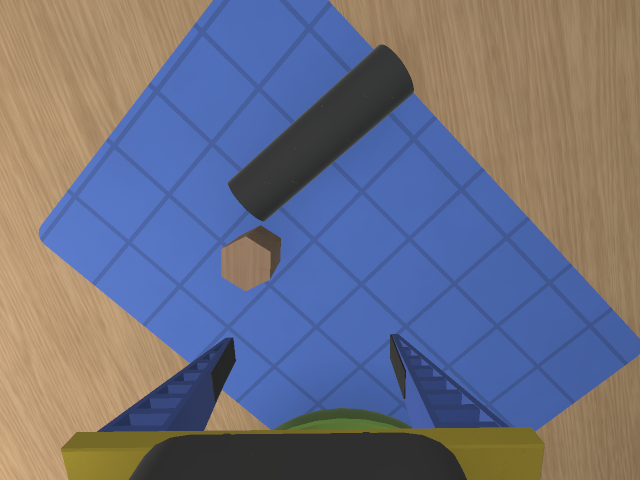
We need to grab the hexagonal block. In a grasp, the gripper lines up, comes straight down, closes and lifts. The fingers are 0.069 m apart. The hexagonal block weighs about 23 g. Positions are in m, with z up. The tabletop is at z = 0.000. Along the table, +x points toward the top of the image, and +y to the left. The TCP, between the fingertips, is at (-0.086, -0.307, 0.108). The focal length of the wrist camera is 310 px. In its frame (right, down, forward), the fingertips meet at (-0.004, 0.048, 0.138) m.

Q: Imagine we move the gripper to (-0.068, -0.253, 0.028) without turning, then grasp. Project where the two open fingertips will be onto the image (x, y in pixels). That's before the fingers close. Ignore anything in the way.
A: (190, 260) and (289, 257)

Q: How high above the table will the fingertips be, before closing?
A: 0.028 m

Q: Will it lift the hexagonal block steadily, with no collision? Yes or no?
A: Yes
